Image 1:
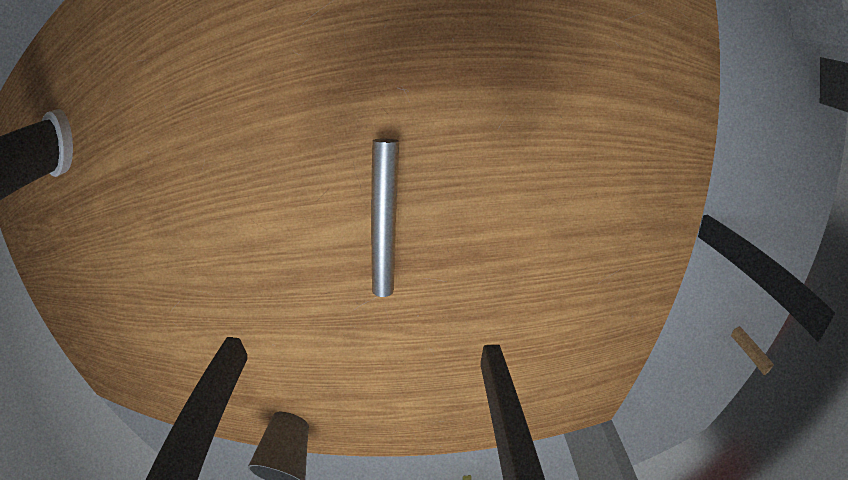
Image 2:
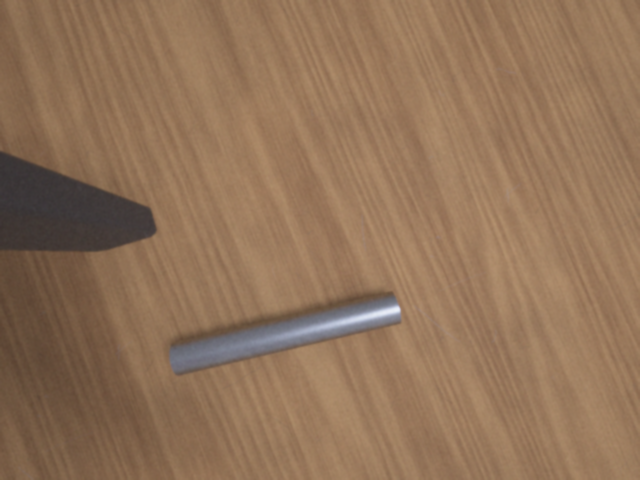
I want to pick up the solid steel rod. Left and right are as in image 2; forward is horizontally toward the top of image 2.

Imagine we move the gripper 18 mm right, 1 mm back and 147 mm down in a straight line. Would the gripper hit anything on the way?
No.
